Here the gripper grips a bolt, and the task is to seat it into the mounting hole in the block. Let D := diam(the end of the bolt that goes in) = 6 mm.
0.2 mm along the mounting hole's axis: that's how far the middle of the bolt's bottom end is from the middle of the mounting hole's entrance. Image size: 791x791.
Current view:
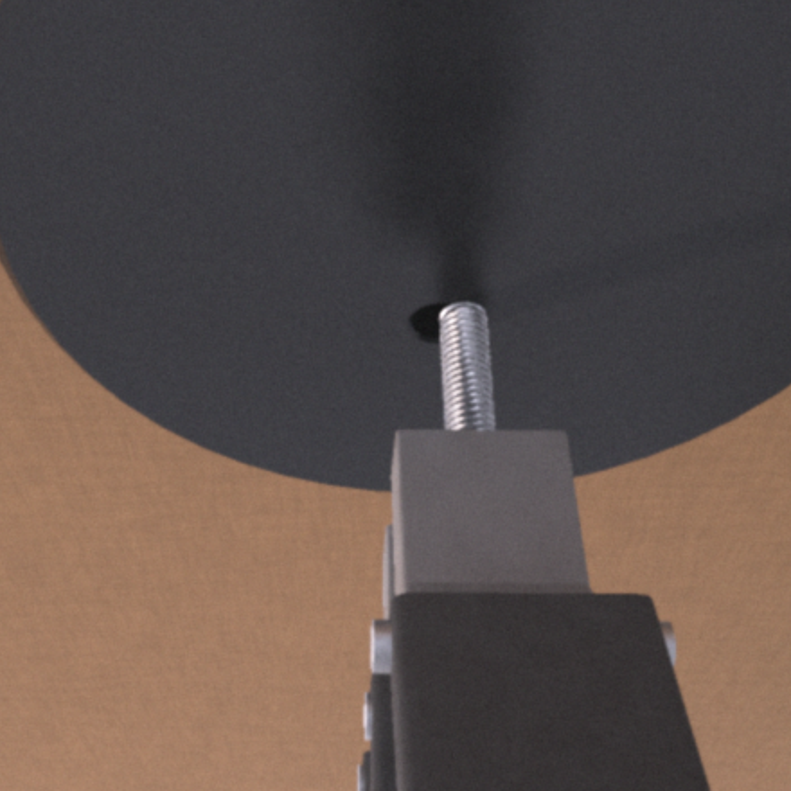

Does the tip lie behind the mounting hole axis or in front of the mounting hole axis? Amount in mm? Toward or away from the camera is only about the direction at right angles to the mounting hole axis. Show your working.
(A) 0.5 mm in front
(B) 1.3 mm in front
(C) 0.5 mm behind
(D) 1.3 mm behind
Tip at (463, 316), mounting hole at (437, 323)
Gap along the axis ≈ 0.2 mm
Pushed straight in, it lands at (462, 314)
Its miss has a component of 6.7 px toward the viewer
Scale that way ≈ 5.28 px/mm
Offset = 6.7 / 5.28 = 1.3 mm
So: B
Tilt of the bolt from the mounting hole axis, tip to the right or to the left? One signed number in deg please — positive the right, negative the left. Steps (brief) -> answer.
Tip at (463, 316)
10 mm back along its center line: (467, 381)
If it were straight, that would be at (467, 379)
The difference has a component of 0.5 px to the left
At about 8.31 px/mm, that's 0.5 / 8.31 = 0.1 mm
Its rear end leans asin(0.1 / 10) = 1° that way, so its tip points to the right
So: +1
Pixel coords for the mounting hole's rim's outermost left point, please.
(411, 325)
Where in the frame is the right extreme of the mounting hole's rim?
(464, 321)
